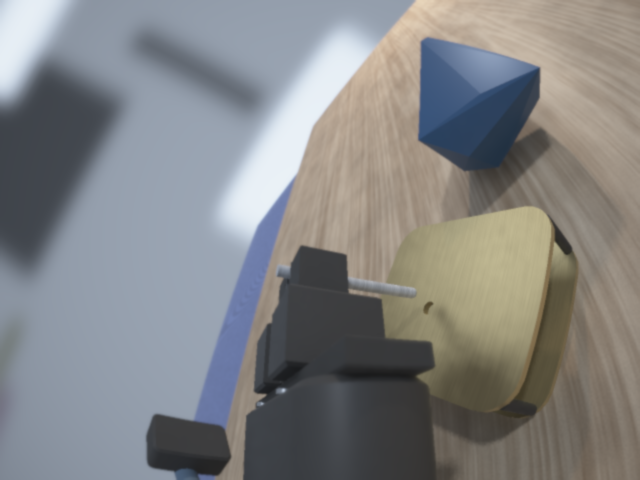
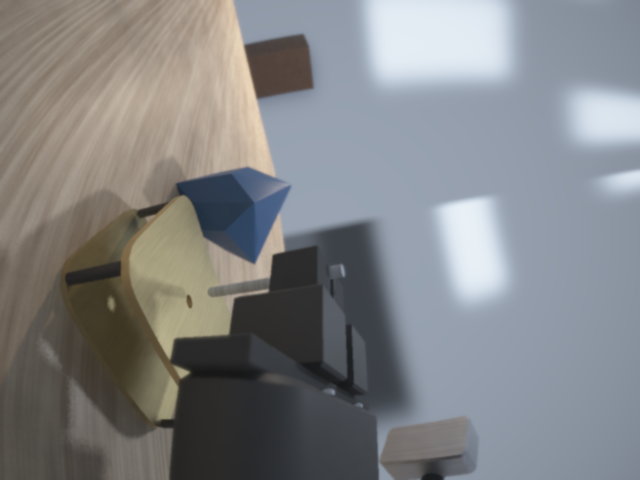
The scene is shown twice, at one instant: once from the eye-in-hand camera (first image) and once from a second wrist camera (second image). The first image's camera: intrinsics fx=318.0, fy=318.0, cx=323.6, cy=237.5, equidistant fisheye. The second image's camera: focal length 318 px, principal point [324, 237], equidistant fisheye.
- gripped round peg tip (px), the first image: [415, 293]
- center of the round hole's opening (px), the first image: [428, 307]
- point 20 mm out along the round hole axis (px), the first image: [397, 291]
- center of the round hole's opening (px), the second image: [189, 301]
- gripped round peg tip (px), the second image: [208, 292]
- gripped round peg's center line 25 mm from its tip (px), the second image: [256, 285]
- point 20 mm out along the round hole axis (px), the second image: [230, 294]
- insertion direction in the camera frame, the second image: [-0.98, 0.19, -0.04]
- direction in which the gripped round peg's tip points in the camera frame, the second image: [-0.95, 0.20, 0.25]
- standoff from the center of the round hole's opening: 9.1 mm
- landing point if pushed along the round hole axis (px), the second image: [190, 295]
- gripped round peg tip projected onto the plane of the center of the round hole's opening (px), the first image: [429, 301]

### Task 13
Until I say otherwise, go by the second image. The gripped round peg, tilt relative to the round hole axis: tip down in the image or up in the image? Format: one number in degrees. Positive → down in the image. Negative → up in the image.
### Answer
-1.2

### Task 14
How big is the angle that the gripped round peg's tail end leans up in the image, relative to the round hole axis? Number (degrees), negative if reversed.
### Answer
-1.2

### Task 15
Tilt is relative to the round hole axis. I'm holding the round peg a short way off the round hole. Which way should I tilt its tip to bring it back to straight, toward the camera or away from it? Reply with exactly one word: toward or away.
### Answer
toward

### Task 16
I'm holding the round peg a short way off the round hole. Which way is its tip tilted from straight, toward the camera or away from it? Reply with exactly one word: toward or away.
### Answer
away

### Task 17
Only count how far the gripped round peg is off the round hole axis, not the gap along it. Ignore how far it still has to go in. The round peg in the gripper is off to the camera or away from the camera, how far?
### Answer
Away from the camera, 2.3 mm.

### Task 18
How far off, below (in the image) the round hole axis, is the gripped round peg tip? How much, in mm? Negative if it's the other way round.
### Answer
-2.5

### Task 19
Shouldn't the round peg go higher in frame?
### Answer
No
